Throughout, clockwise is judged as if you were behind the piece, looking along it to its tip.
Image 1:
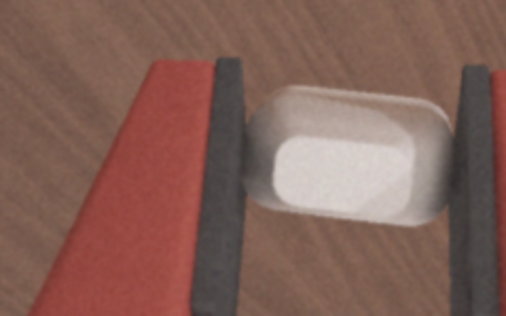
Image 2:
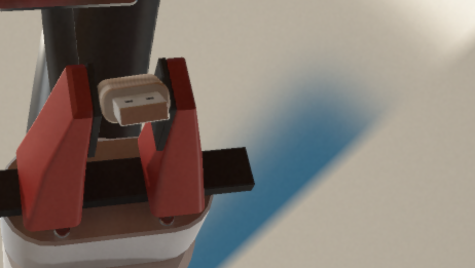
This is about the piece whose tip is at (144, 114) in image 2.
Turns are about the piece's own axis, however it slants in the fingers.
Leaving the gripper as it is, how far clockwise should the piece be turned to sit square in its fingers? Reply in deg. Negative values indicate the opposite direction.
-4
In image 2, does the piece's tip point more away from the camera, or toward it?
Toward
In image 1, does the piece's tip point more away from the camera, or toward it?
Away
